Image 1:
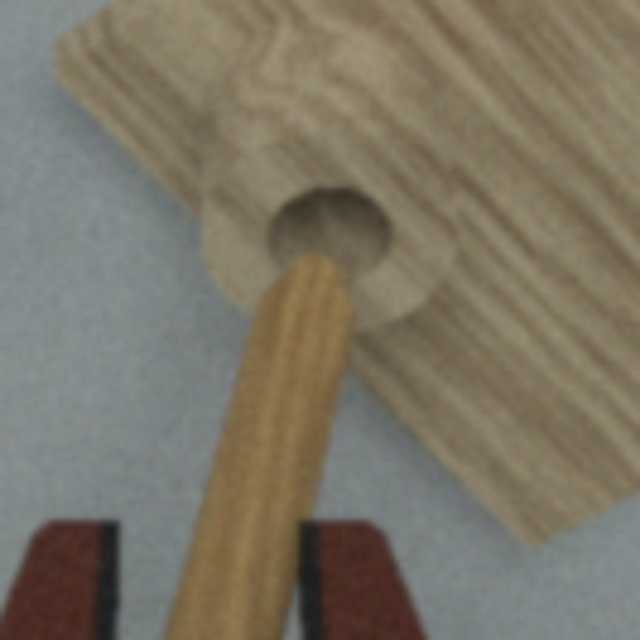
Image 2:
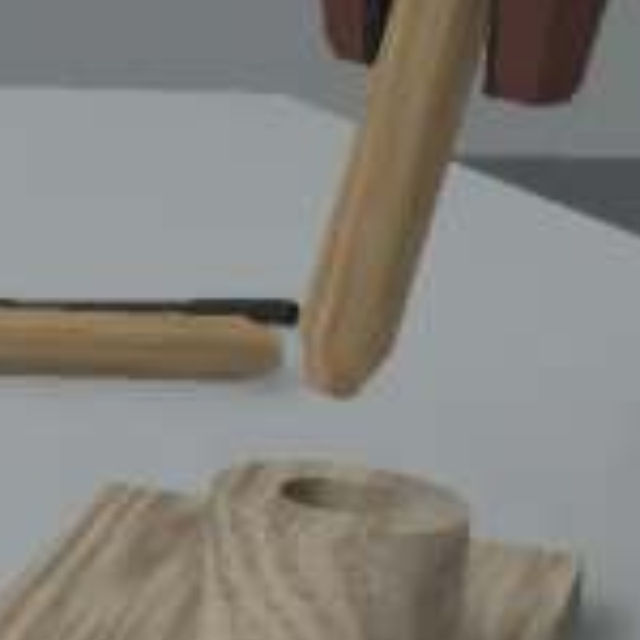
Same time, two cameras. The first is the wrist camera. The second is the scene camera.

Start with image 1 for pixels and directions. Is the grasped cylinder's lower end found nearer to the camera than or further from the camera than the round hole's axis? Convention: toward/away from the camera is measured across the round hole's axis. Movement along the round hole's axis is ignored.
Nearer
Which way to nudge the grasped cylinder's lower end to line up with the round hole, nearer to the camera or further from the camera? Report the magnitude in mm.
3.8 mm further
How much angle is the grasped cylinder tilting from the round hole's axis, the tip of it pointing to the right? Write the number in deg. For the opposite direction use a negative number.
12
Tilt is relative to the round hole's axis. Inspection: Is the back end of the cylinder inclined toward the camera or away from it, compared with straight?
The back end is inclined 3° away from the camera.
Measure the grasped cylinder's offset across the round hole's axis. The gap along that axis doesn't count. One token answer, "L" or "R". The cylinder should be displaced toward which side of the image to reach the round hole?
R
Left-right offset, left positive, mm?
1.3 mm
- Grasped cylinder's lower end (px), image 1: (316, 276)
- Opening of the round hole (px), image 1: (330, 236)
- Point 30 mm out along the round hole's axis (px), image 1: (347, 496)
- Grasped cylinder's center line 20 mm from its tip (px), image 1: (268, 463)
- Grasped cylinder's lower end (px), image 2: (330, 388)
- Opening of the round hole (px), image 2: (341, 495)
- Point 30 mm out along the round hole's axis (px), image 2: (373, 135)
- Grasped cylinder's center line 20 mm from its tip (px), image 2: (398, 159)
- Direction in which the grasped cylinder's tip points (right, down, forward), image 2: [-0.25, 0.95, 0.18]
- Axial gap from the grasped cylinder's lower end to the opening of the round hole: 9.6 mm
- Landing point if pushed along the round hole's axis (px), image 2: (320, 505)
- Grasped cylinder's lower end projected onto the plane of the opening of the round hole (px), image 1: (312, 200)
